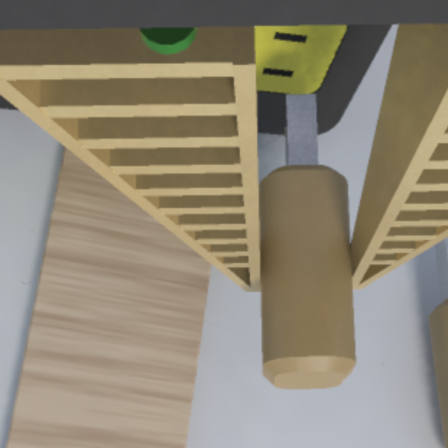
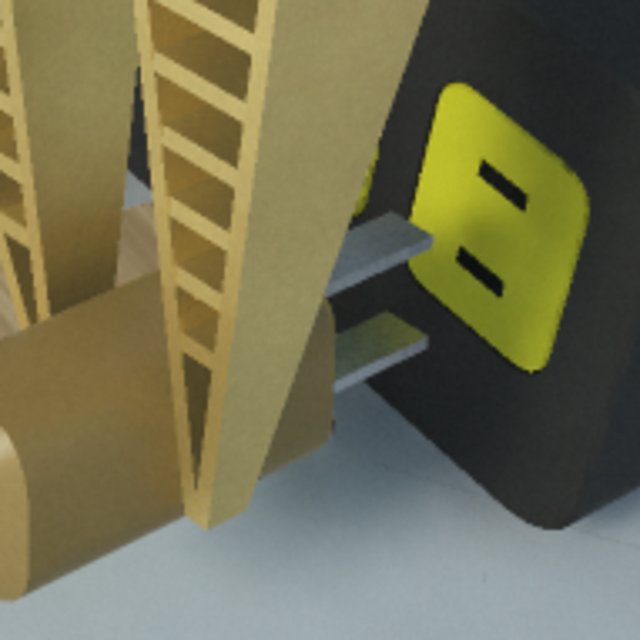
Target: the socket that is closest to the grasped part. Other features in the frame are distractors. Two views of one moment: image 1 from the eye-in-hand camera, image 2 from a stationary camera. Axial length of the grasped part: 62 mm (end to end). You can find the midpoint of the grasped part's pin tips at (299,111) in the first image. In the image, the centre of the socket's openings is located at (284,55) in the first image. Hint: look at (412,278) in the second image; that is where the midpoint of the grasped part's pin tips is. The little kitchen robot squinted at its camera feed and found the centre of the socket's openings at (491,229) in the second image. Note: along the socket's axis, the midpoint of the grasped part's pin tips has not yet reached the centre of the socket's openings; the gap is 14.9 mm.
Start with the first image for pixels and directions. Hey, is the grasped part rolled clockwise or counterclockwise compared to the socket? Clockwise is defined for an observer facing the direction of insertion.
counterclockwise

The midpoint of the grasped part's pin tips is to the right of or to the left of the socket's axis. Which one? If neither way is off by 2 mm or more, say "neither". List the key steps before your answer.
Tip at (299,111), socket at (284,55)
Gap along the axis ≈ 14.9 mm
Pushed straight in, it lands at (297,52)
Its miss has a component of 13.7 px right
Scale that way ≈ 4.37 px/mm
Offset = 13.7 / 4.37 = 3.1 mm
=> right
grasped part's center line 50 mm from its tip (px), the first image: (306,326)
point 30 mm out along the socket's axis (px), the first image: (287,176)
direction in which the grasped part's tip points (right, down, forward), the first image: [-0.02, -0.98, 0.19]
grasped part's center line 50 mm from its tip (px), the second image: (43,452)
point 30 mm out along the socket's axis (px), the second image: (286,325)
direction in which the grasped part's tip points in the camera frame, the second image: [0.79, -0.31, 0.52]
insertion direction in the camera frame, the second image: [0.79, -0.31, 0.52]
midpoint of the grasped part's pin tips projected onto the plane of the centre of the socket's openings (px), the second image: (512,231)
